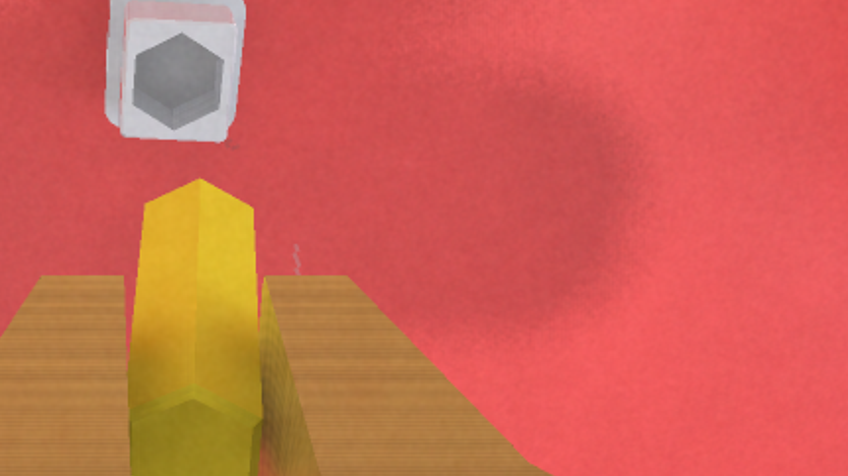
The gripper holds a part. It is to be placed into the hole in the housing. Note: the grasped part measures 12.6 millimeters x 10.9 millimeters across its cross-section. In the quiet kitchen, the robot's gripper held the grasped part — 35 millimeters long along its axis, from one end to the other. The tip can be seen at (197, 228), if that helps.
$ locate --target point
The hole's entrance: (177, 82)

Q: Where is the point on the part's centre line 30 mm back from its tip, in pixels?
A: (192, 412)
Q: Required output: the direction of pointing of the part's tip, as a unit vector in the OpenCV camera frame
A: [0.08, -0.54, 0.84]
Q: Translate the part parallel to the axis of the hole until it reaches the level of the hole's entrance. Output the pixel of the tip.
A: (177, 102)
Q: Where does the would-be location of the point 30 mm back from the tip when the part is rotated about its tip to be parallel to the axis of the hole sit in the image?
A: (222, 380)
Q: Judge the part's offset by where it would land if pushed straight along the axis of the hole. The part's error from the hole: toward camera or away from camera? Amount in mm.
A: Away from camera, 2.7 mm.
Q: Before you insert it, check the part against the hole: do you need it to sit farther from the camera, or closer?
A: Closer
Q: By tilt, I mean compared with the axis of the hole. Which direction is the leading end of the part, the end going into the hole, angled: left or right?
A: right
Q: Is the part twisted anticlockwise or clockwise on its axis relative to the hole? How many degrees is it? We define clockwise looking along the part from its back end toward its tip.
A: anticlockwise, 3 degrees
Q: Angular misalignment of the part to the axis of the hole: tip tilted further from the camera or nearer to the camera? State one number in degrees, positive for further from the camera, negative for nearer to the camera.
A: -5
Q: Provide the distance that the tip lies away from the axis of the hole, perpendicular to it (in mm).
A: 2.7 mm
